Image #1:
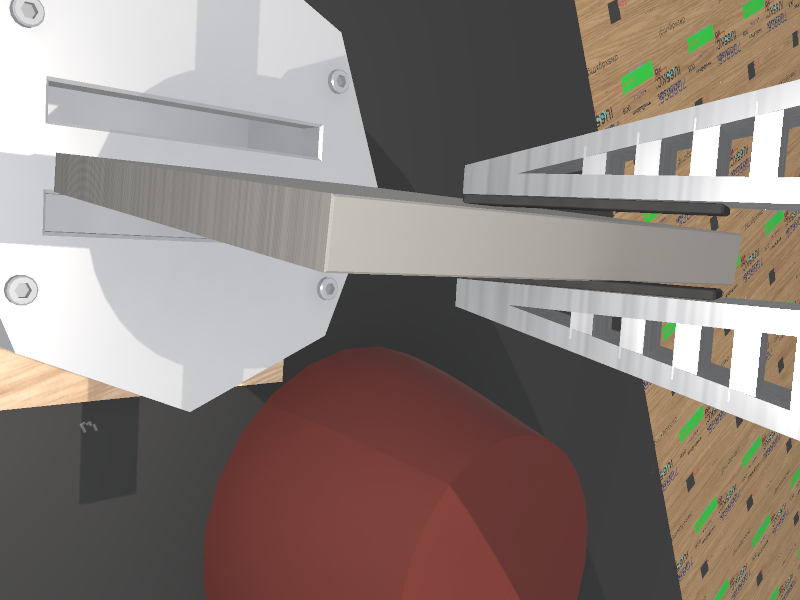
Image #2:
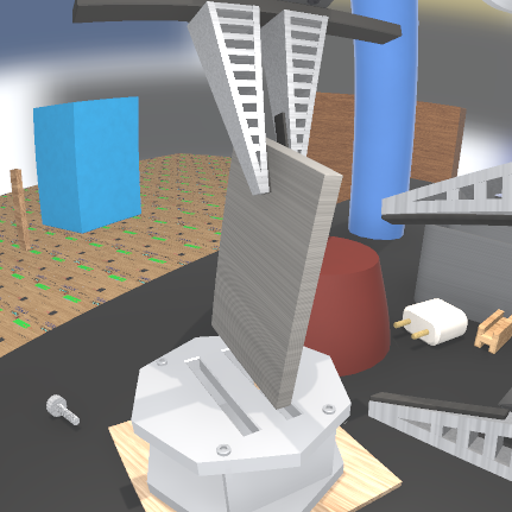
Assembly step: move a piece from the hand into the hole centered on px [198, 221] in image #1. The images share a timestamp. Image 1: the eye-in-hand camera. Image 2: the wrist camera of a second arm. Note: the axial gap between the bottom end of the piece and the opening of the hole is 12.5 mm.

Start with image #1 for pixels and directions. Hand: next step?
Tilt the piece's rear end 4° up in the image and 8° farther from the camera, pivoting on its leading end. Move the piece 7 mm down in the image and 2 mm farther from the camera. Then slide it straight in.
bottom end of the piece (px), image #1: (222, 188)
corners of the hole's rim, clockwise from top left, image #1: (47, 193), (316, 213), (315, 243), (46, 231)
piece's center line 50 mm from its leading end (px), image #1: (365, 212)
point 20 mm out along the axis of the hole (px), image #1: (254, 225)
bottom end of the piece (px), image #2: (246, 362)
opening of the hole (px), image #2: (258, 378)
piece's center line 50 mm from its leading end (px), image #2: (262, 254)
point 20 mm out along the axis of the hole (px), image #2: (257, 340)
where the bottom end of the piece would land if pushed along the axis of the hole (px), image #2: (247, 386)
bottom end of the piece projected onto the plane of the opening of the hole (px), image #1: (189, 187)
